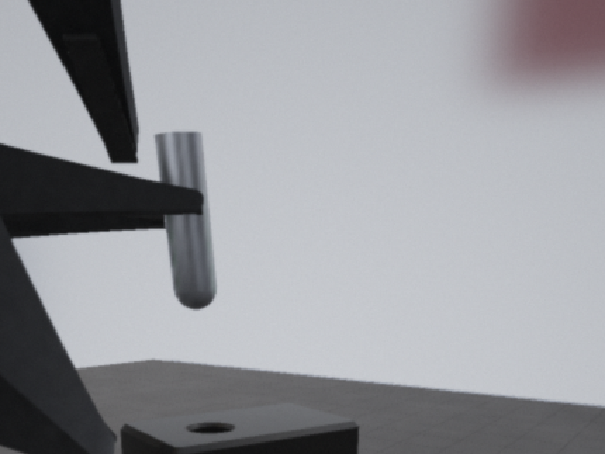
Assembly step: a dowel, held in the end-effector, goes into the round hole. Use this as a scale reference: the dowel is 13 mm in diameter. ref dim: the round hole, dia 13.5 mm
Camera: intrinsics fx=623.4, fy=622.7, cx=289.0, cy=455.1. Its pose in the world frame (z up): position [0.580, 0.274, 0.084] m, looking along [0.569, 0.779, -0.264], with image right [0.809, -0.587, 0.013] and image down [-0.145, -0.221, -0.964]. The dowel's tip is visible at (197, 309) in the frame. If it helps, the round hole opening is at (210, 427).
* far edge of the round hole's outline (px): (210, 423)
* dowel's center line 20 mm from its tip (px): (189, 239)
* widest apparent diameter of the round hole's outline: 43 px
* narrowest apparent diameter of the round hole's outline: 9 px
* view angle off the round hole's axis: 77 degrees
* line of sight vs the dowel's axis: 82 degrees
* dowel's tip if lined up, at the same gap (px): (208, 309)
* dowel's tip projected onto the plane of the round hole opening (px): (200, 426)

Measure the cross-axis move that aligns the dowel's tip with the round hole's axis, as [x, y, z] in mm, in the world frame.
[2.0, -2.8, 0.0]

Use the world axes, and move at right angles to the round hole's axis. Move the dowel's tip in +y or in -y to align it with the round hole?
-y

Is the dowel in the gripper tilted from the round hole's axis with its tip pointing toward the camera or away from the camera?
away

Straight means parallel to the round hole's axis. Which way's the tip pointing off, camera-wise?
Away from the camera.

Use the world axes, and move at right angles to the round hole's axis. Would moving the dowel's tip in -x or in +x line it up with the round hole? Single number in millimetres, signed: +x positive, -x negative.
2.0

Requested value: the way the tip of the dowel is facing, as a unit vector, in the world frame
[0.12, 0.04, -0.99]

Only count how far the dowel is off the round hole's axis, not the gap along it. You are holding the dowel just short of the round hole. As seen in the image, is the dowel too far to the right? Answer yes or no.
No

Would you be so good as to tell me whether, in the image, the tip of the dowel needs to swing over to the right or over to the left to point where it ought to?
It needs to swing 5° over to the left.

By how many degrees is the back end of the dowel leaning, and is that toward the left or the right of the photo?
5°, toward the left.
